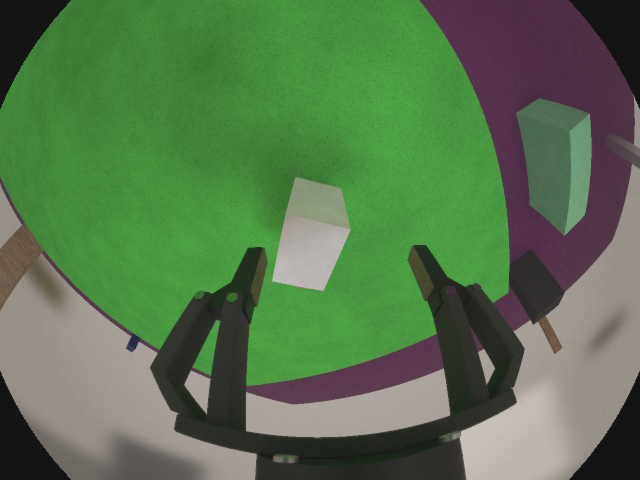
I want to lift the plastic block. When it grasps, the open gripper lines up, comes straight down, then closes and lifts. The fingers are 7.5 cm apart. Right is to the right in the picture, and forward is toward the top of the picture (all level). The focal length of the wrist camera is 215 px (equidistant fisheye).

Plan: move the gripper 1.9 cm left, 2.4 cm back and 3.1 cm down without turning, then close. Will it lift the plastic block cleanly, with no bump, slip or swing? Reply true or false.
true

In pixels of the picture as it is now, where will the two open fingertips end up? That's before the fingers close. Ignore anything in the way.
(253, 251) and (360, 250)

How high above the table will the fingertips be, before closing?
5.1 cm

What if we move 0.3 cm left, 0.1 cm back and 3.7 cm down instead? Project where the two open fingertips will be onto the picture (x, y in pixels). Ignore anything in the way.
(273, 217) and (386, 217)

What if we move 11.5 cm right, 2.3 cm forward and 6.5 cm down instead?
(431, 175) and (496, 184)

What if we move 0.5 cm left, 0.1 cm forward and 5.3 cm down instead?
(273, 204) and (378, 203)

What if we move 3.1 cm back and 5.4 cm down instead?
(285, 240) and (378, 239)
